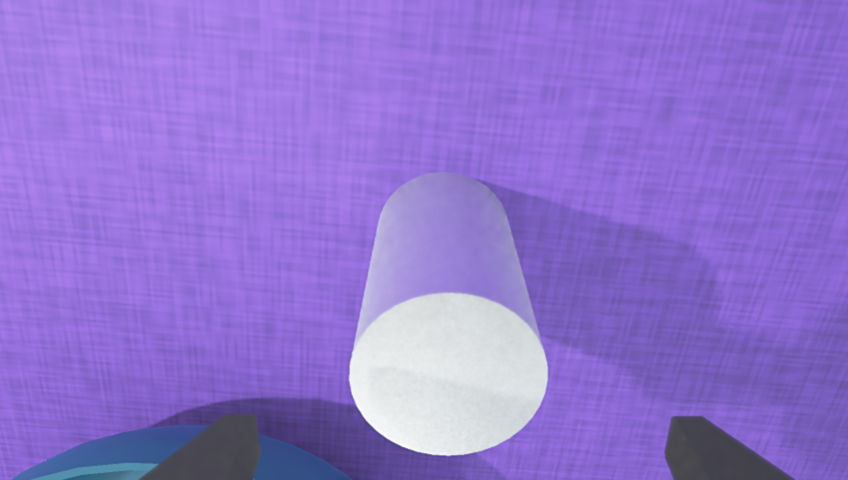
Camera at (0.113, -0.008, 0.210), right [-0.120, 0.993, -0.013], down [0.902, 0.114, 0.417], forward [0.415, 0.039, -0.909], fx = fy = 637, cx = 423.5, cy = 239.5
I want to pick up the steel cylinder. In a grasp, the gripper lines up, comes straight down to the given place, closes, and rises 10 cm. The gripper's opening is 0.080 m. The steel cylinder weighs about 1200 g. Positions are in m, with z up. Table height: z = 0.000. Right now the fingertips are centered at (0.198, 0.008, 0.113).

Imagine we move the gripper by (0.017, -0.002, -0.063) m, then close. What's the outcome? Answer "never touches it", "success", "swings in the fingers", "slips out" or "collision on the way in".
success

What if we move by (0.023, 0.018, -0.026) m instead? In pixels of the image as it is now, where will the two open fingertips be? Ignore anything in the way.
(357, 438) and (680, 440)
